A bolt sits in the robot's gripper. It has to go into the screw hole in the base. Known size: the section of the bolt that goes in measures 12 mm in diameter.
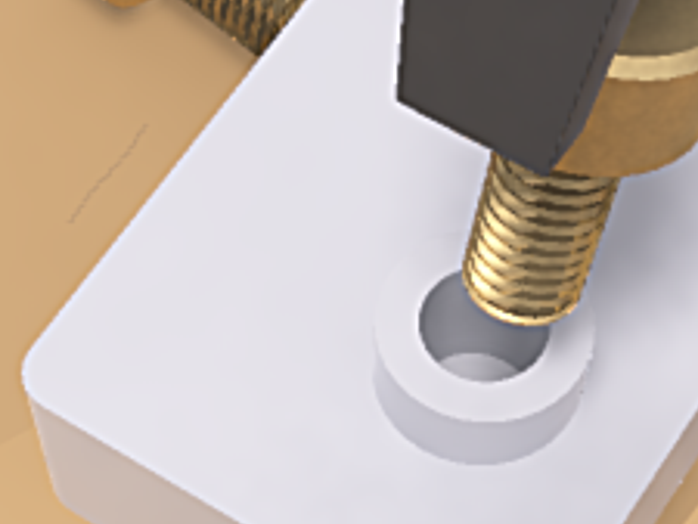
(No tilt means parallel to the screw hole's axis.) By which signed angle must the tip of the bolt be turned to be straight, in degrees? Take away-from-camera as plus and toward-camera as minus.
+11.7°
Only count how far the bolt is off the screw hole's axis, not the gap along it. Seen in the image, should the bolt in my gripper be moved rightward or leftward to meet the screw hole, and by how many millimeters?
Leftward, 3 mm
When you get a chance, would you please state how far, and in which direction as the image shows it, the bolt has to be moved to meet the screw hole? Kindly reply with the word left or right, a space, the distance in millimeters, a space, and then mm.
left 3 mm
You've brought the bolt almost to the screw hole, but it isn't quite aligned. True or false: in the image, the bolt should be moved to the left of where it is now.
True
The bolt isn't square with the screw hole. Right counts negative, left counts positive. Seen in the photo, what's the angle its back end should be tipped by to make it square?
5.7°
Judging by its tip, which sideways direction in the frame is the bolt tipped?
Left
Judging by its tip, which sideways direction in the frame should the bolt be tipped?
Right
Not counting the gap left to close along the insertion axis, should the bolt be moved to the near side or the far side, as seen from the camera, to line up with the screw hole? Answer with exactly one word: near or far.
far
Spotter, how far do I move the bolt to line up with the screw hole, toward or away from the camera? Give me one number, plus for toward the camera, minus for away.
-2 mm
